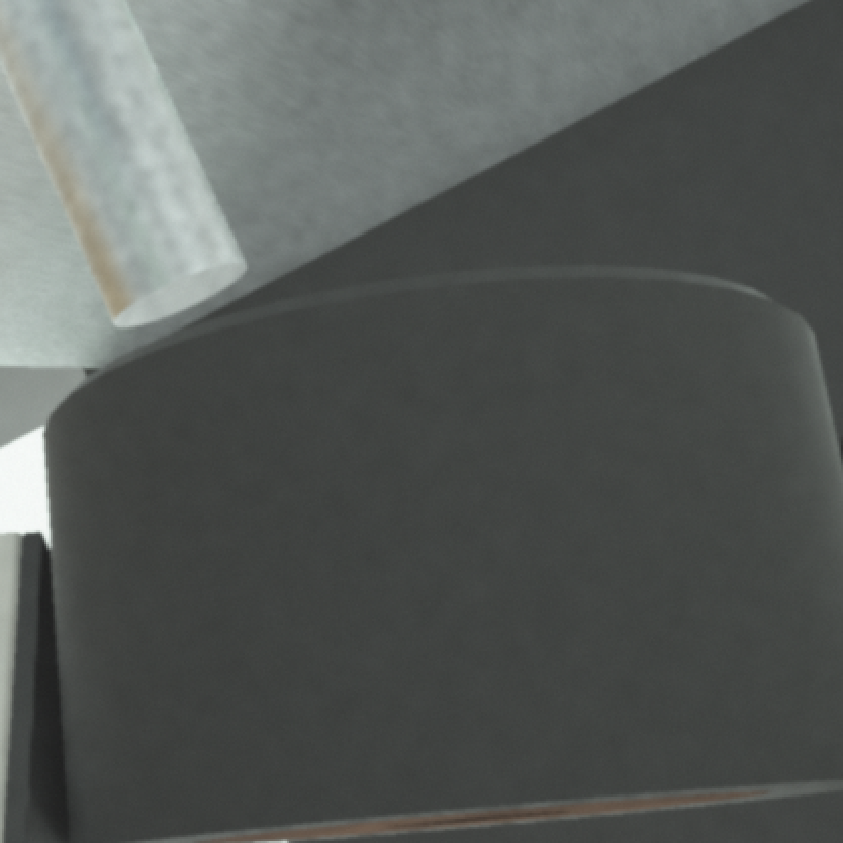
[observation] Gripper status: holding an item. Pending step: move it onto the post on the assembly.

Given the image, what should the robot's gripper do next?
Tilt the item's rear end 17° right and 10° to the far side, pivoting on its leading end. Shift the item 8.8 mm left and 7.0 mm to the far side. Then slide it straight on.

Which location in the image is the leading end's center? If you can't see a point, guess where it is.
(414, 395)

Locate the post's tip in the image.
(180, 295)

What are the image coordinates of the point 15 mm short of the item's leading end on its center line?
(457, 706)

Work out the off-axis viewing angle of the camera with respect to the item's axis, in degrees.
75°

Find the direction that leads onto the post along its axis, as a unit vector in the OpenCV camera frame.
[-0.39, -0.90, 0.19]

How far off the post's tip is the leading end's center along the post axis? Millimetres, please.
10.8 mm

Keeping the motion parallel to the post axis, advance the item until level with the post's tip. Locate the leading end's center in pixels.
(322, 199)

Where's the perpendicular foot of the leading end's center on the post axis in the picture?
(261, 476)

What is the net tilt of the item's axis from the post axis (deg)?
20°
